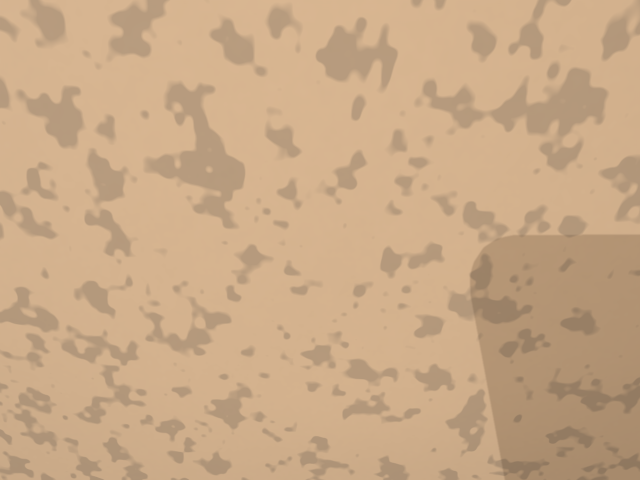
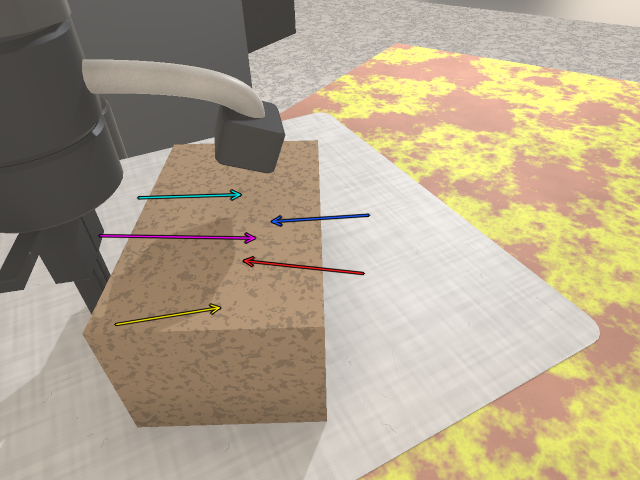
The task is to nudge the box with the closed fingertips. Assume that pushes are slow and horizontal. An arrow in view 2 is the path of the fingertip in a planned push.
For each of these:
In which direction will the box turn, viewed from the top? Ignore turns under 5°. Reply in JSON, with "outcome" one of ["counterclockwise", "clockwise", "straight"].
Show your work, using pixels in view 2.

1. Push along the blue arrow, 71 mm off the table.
Center of mass: (240, 264)
Path: (368, 215) to (272, 221)
Looking along the push, its line passes 1 mm left of the center of mass.
That leaves almost no lever to turn it.
Answer: {"outcome": "straight"}
